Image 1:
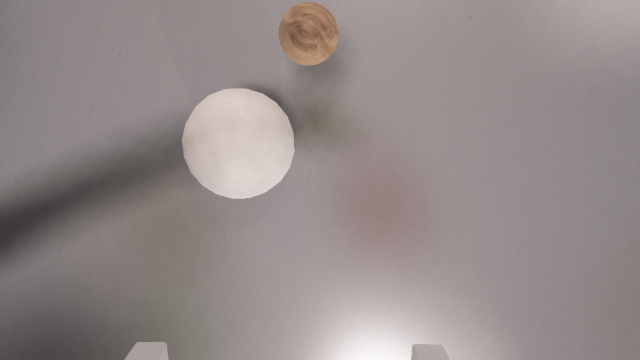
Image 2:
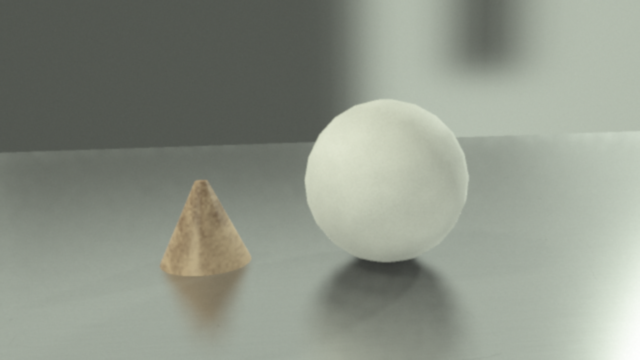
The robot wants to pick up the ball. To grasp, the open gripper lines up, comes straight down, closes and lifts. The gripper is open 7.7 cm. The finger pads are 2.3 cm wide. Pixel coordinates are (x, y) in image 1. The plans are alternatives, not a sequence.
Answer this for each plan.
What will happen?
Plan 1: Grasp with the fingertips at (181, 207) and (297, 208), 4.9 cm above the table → It slips out as the fingers close.
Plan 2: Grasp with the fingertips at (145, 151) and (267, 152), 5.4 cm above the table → A finger hits the ball on the way in.
